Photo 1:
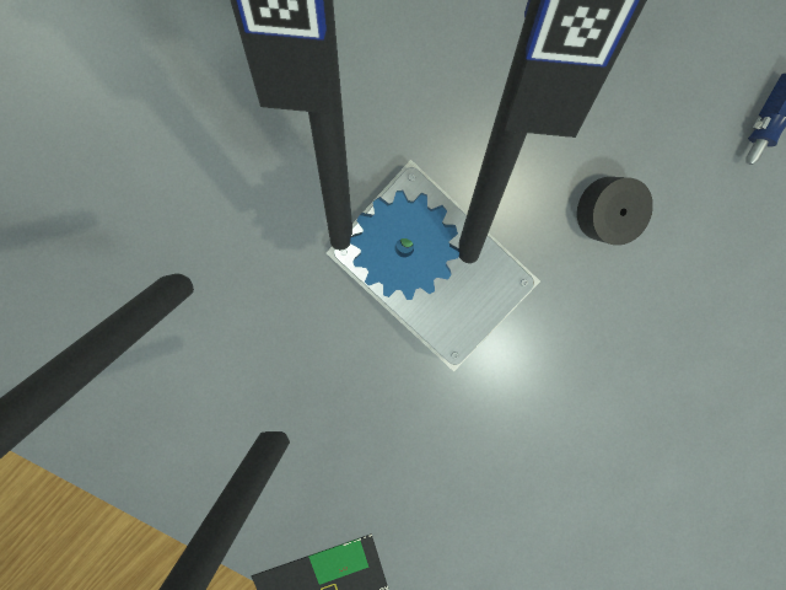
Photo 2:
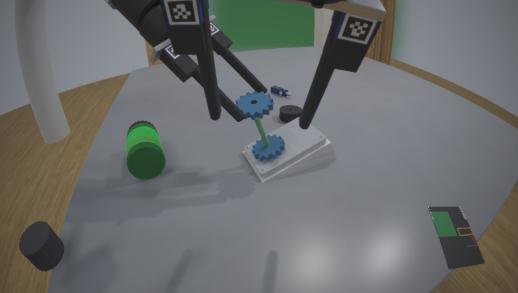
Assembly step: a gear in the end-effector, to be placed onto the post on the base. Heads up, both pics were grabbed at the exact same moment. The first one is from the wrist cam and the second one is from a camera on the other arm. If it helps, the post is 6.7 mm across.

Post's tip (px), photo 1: [407, 236]
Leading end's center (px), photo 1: [405, 243]
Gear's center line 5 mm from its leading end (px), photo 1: [404, 246]
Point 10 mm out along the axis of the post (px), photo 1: [407, 235]
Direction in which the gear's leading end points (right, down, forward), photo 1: [0.07, -0.31, 0.95]
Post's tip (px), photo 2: [256, 118]
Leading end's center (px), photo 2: [254, 107]
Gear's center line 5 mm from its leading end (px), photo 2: [254, 103]
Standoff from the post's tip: 16.6 mm
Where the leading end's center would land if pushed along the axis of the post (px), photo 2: [259, 119]
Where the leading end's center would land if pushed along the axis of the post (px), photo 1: [405, 245]
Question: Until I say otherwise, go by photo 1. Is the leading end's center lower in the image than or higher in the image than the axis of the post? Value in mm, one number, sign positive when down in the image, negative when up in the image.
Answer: 3.9
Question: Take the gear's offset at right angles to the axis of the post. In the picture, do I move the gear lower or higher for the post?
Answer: Move it higher in the picture.
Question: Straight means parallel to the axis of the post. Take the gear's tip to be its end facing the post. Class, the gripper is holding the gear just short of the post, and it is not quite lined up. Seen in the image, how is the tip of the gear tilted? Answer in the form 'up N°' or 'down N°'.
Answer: up 14°
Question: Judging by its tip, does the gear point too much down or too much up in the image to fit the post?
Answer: up
